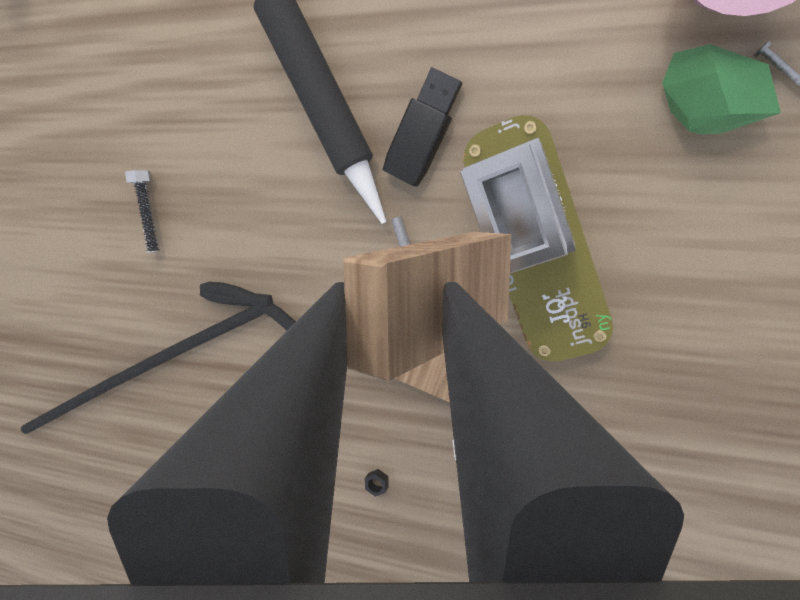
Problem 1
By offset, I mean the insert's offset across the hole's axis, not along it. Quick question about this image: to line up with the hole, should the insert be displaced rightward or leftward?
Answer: It should be displaced rightward.

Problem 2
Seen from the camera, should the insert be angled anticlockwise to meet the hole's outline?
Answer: Yes

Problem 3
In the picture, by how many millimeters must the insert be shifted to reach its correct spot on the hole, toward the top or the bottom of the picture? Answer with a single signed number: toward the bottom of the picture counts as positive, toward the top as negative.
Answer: -14.4 mm

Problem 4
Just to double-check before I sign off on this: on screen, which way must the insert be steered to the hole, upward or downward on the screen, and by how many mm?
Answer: Upward, 14.4 mm

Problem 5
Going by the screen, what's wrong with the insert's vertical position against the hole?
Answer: It's low

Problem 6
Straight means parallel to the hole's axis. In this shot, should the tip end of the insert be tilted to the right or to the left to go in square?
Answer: It should be tilted to the left.
